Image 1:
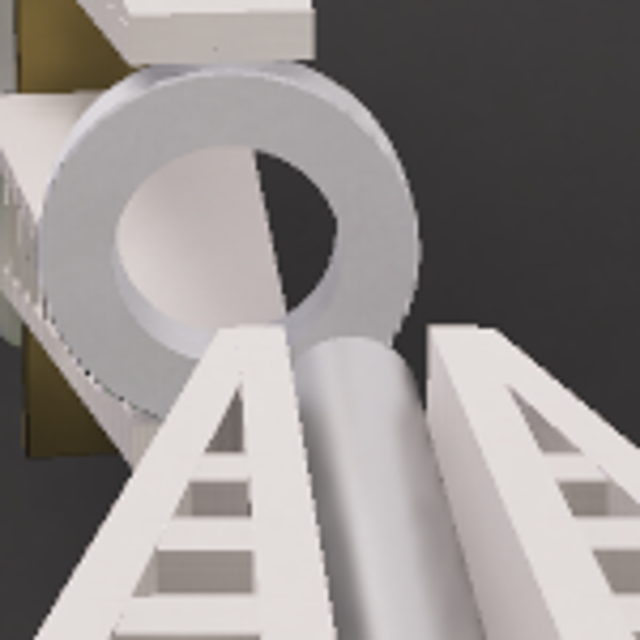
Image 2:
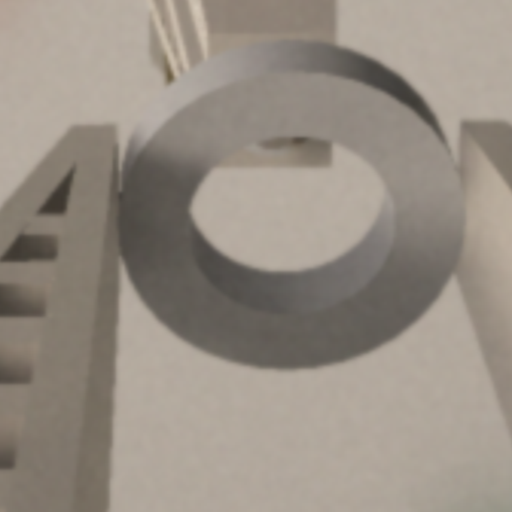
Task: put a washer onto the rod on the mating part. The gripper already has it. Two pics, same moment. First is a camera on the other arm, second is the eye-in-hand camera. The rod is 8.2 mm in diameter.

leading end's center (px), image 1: (228, 256)
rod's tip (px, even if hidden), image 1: (346, 389)
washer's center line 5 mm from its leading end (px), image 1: (226, 232)
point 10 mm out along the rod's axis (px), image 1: (334, 327)
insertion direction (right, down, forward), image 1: [0.00, 0.25, -0.97]
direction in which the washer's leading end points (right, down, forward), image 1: [0.00, 0.26, -0.97]
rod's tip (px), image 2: (272, 129)
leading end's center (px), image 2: (285, 188)
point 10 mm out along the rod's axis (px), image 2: (280, 183)
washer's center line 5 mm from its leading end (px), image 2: (290, 221)
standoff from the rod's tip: 21.7 mm
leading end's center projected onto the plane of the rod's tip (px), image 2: (267, 67)
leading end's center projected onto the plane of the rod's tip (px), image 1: (234, 379)

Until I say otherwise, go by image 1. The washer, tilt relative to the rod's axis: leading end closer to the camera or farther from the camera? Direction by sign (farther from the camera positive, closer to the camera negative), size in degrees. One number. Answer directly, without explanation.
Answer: +0.3

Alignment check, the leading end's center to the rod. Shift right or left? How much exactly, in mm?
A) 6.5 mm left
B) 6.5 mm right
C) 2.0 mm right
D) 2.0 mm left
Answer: B

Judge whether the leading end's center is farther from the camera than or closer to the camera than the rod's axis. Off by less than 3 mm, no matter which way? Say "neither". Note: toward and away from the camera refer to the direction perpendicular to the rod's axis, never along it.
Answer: neither

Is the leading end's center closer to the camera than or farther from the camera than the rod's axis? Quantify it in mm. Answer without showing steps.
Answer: 1.5 mm closer
